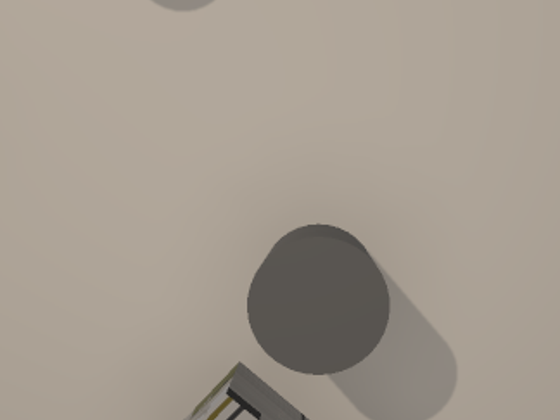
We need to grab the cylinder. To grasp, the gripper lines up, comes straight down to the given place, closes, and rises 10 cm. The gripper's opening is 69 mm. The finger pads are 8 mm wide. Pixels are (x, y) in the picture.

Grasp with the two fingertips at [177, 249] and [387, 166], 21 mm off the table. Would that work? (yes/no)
no
